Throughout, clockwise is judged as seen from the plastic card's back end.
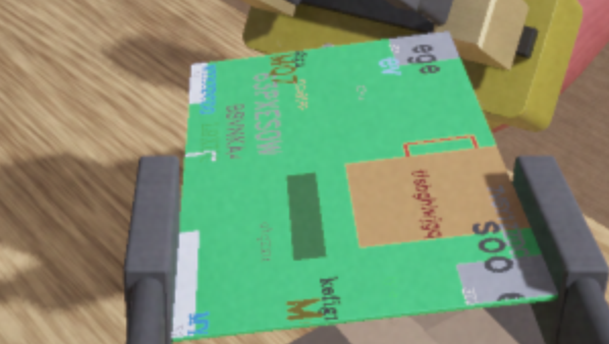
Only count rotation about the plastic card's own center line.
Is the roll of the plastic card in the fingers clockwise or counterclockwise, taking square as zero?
Counterclockwise
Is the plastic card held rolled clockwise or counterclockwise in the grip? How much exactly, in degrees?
Counterclockwise, 8 degrees
